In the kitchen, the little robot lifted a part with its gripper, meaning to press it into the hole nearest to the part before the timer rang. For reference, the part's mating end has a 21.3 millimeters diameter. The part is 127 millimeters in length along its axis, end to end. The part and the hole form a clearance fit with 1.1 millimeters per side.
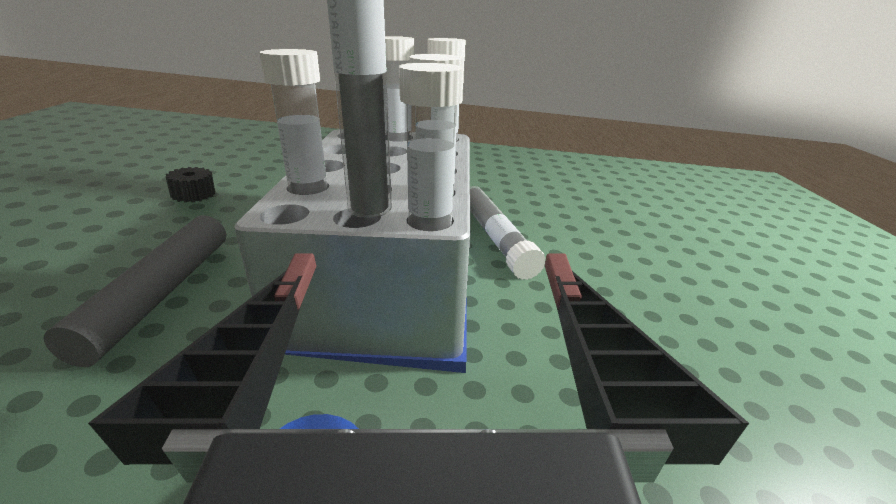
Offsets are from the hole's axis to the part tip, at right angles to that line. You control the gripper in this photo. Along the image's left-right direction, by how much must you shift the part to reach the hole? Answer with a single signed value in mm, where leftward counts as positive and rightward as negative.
+6.5 mm
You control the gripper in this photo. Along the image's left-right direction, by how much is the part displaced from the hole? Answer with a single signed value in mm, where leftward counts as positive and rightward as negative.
-6.5 mm
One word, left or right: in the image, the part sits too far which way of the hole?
right
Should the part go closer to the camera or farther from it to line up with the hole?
Farther
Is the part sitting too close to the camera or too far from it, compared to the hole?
Too close
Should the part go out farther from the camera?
Yes
